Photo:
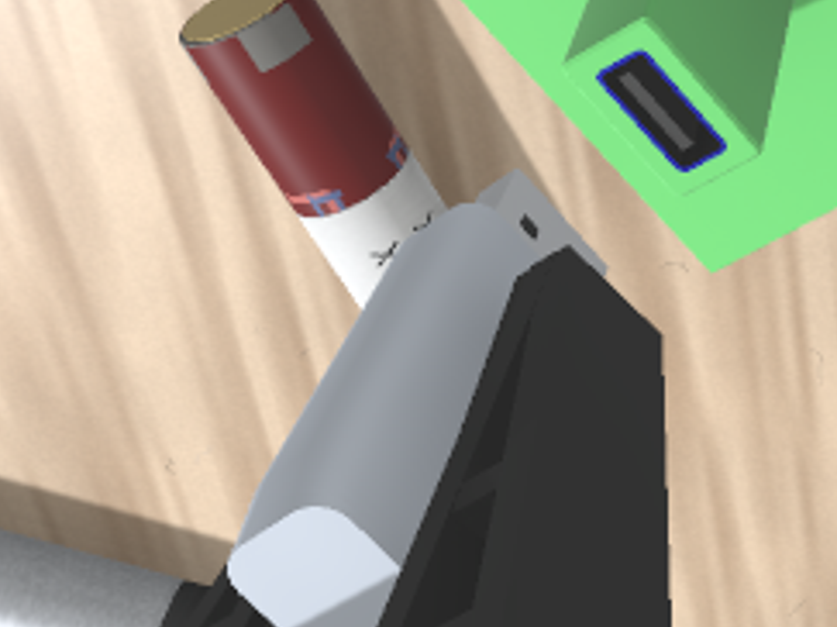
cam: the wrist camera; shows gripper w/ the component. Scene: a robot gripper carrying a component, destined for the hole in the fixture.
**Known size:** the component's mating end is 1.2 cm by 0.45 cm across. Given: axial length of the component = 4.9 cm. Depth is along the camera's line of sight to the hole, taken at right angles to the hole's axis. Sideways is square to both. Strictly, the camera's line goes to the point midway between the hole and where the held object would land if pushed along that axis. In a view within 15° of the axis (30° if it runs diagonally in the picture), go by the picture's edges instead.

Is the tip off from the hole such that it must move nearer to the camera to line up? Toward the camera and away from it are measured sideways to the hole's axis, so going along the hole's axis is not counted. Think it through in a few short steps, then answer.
Tip at (544, 230), hole at (662, 112)
Gap along the axis ≈ 16.6 mm
Pushed straight in, it lands at (583, 121)
Its miss has a component of 31.6 px further from the camera
Scale that way ≈ 8.76 px/mm
Offset = 31.6 / 8.76 = 3.6 mm
Answer: yes
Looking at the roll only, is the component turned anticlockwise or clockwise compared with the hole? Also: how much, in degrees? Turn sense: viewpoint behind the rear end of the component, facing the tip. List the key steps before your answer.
Across its tip, its midline runs from (498, 179) to (590, 279)
Matched to the hole, that would run from (500, 177) to (587, 281)
So it's rolled about 2° anticlockwise
Answer: 2 deg anticlockwise
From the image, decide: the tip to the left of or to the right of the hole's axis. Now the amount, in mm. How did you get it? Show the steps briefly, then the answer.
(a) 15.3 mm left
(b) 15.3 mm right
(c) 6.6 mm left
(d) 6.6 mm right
Tip at (544, 230), hole at (662, 112)
Gap along the axis ≈ 16.6 mm
Pushed straight in, it lands at (583, 121)
Its miss has a component of 72.2 px to the left
Scale that way ≈ 10.95 px/mm
Offset = 72.2 / 10.95 = 6.6 mm
Answer: c
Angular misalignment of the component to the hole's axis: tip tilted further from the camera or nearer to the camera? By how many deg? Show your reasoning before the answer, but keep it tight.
If it were straight, the component would be seen about 40° from end-on
It's seen about 32° from end-on
Its rear end leans 40 - 32 = 8° nearer to the camera, so its tip points further from the camera
Answer: 8 deg further
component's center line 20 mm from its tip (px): (486, 359)
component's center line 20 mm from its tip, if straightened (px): (487, 389)
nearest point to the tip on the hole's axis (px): (630, 220)
